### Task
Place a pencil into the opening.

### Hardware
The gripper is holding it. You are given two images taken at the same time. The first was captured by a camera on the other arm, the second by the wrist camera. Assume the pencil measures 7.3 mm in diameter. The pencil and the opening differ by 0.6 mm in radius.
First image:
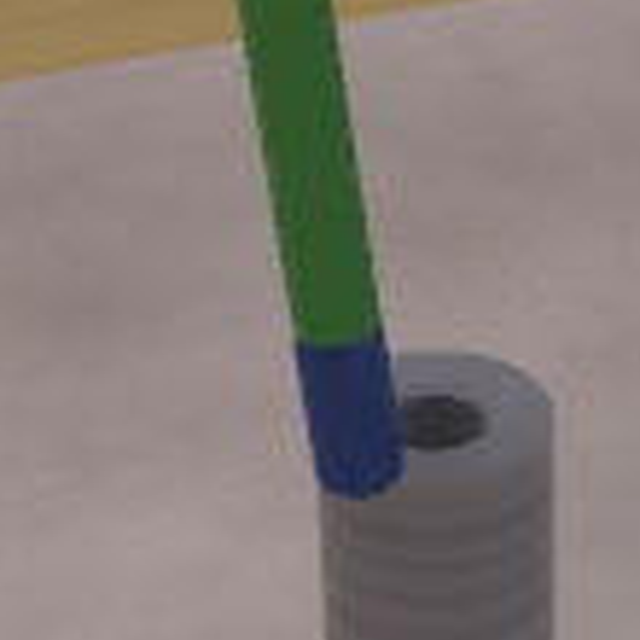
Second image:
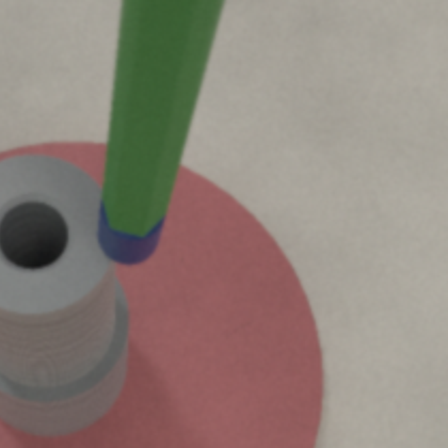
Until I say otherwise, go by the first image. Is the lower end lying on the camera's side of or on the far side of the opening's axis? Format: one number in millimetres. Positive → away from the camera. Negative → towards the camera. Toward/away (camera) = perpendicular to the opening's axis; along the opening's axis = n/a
-9.6

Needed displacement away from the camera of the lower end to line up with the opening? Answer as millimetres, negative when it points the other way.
9.6

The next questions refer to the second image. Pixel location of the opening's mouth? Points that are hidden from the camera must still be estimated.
(32, 233)

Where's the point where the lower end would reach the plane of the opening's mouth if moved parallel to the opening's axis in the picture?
(128, 237)

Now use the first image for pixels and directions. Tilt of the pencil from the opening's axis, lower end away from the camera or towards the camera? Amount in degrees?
towards, 1 degree

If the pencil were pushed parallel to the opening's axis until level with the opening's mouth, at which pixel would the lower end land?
(362, 485)

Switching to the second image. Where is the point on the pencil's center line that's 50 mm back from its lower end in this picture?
(153, 98)

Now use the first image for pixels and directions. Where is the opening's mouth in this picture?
(434, 416)

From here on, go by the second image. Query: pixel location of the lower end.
(128, 236)

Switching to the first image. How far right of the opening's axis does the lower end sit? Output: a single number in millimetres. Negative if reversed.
-6.0

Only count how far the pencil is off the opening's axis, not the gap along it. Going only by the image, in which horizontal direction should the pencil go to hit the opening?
Rightward

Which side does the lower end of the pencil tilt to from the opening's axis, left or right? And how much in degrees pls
right, 6 degrees

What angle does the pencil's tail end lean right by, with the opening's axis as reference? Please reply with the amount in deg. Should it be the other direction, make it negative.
-6

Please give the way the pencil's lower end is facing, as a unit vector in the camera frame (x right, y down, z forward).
[0.13, 0.74, 0.66]

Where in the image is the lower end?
(362, 480)

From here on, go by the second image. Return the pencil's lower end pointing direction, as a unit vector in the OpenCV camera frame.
[-0.04, 0.10, 0.99]
